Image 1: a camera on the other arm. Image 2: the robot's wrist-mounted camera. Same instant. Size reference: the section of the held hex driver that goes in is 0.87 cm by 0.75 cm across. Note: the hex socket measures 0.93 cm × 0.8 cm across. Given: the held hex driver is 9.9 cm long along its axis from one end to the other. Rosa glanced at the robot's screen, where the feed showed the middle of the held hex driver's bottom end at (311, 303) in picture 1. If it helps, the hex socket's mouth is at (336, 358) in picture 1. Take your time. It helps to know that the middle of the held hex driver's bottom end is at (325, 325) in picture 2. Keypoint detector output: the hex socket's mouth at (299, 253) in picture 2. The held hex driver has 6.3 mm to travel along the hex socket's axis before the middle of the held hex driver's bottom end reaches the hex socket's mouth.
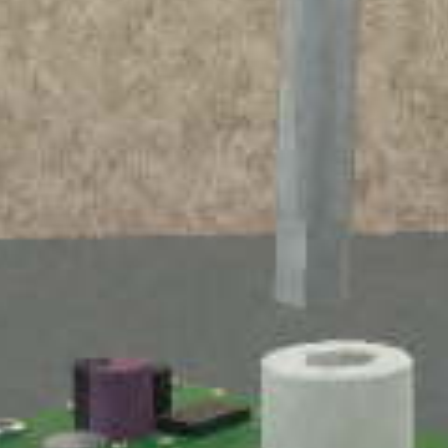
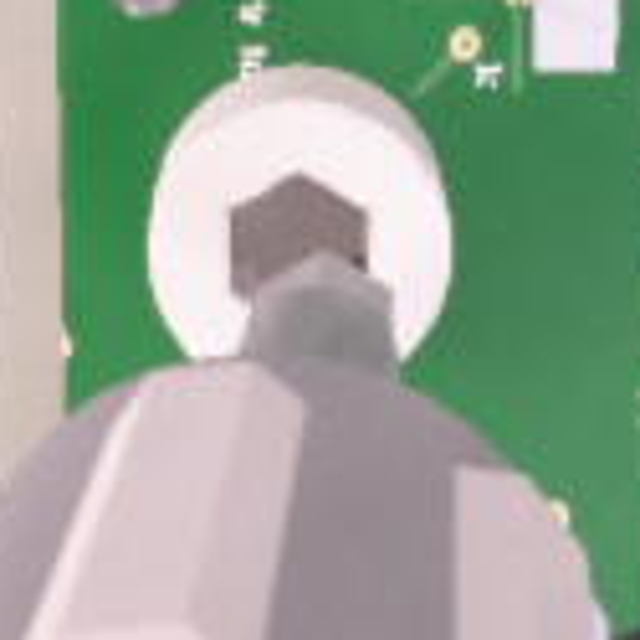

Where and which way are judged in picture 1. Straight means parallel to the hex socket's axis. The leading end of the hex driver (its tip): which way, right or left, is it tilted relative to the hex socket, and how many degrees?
Left, 3°

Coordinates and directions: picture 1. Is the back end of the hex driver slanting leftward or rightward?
It slants rightward.

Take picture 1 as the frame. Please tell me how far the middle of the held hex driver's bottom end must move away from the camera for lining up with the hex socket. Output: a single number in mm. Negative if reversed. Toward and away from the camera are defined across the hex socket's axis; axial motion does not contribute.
-1

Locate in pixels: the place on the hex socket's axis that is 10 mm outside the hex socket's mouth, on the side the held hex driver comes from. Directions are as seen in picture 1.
(335, 271)

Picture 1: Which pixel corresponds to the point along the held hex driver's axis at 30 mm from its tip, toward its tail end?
(321, 40)

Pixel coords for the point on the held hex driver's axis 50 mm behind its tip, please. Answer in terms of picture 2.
(275, 603)

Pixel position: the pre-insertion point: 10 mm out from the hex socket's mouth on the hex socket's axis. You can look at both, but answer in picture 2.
(300, 297)

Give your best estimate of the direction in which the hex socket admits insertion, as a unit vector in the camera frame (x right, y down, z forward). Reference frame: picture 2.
[0.03, -0.34, 0.94]

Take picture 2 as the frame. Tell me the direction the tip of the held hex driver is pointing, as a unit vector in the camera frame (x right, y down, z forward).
[0.09, -0.31, 0.95]

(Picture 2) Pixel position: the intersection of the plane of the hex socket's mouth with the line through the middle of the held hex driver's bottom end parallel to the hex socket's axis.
(323, 296)

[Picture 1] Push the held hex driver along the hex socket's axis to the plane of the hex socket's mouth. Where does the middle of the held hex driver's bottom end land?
(312, 357)

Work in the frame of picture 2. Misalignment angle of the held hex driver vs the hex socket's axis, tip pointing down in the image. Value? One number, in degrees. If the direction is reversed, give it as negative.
2

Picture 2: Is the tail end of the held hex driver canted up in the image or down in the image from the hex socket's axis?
up

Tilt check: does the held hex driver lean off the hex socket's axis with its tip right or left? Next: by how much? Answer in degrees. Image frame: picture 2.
right, 3°
